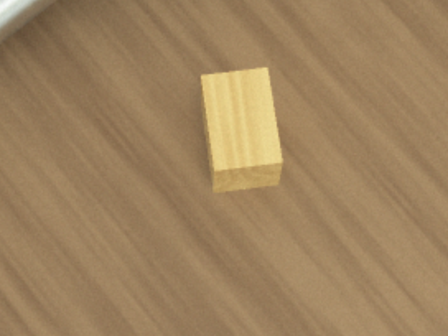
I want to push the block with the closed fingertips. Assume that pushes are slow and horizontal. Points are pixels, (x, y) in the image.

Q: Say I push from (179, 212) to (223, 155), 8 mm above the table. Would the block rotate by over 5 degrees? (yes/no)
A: yes
